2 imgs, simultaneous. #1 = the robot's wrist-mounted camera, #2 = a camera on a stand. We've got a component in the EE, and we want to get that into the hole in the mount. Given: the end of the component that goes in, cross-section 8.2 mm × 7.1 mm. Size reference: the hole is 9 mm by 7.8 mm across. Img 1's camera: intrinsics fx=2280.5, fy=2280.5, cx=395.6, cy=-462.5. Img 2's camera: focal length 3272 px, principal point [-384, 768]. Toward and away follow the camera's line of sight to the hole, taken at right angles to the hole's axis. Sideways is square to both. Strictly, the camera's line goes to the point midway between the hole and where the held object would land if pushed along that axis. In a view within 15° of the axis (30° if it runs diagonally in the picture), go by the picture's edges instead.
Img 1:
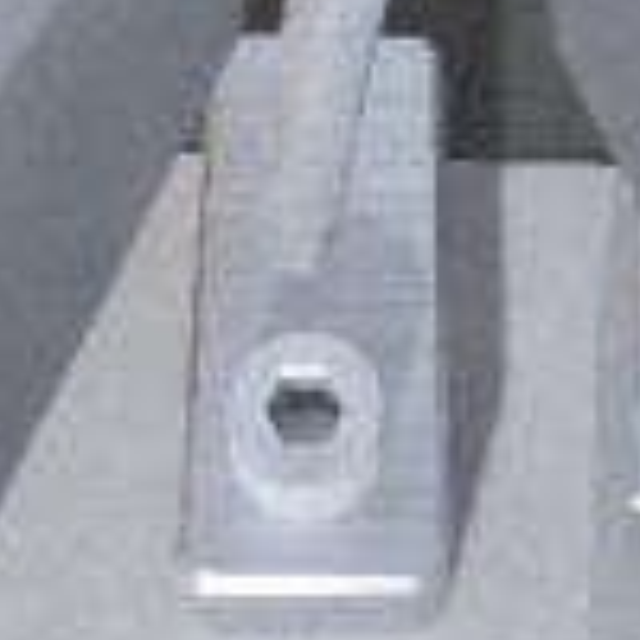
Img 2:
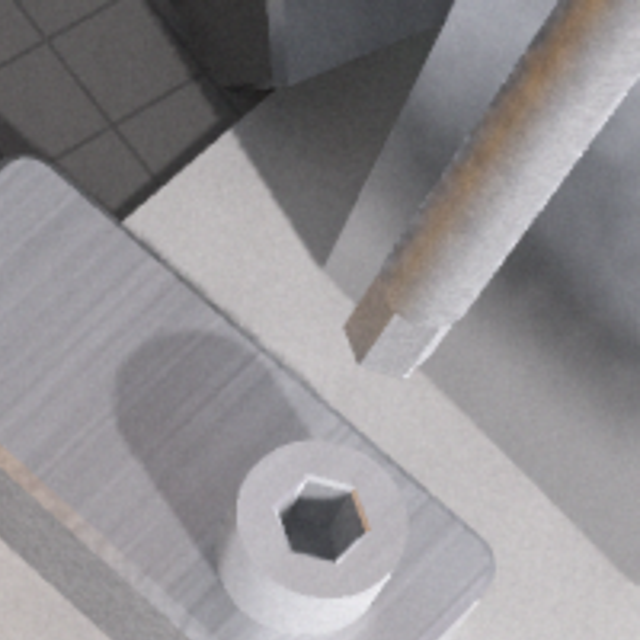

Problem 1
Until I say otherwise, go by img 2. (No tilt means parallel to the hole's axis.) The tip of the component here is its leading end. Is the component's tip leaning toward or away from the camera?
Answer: It's leaning toward the camera.
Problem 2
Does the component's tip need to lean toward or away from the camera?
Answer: It needs to lean away from the camera.
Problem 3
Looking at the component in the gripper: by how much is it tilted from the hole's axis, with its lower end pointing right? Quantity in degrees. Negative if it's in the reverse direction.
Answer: -3.4
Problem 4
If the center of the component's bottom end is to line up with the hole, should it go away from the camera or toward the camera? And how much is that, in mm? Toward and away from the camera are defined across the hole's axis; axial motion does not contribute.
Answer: Toward, 1 mm
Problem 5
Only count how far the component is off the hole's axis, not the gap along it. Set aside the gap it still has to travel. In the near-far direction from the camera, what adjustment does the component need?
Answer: Move it nearer the camera.
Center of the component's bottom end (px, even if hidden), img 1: [294, 239]
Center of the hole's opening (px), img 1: [304, 408]
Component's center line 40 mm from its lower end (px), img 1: [327, 46]
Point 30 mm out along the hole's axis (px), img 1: [295, 288]
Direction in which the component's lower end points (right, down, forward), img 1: [-0.11, 0.65, 0.76]
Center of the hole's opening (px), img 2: [322, 518]
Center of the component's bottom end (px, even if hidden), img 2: [385, 342]
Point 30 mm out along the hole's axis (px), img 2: [399, 385]
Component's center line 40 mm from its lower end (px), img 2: [562, 90]
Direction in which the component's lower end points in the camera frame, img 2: [-0.13, 0.37, 0.92]
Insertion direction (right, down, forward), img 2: [-0.03, 0.33, 0.94]
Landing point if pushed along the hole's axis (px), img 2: [298, 498]
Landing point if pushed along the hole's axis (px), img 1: [304, 379]
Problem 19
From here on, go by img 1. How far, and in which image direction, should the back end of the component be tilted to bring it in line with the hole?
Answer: 5.8° to the left
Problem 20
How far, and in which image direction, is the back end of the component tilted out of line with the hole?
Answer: 5.8° to the right
